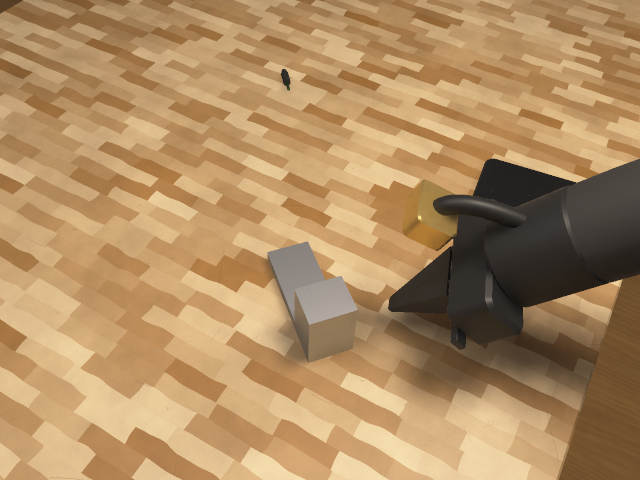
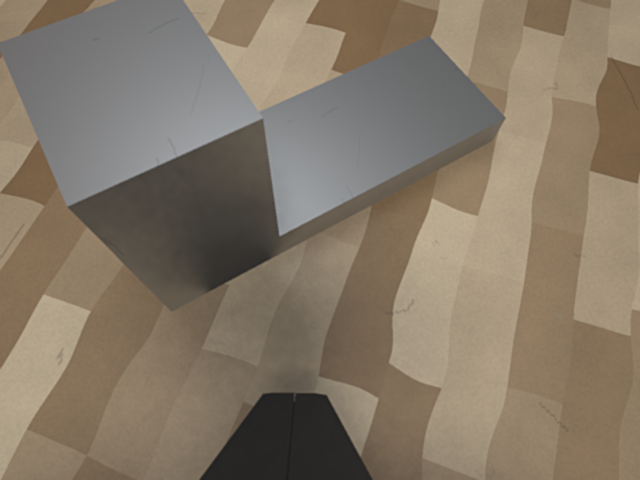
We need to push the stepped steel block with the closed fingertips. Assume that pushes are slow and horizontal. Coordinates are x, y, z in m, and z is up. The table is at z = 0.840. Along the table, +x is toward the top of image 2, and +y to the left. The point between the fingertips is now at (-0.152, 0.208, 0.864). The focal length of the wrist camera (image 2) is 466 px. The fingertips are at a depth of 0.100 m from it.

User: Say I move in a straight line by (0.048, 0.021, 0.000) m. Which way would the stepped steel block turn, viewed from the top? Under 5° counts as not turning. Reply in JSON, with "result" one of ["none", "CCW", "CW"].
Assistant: {"result": "CW"}

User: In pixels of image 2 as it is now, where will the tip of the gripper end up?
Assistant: (216, 203)

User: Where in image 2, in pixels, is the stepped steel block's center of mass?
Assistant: (240, 158)
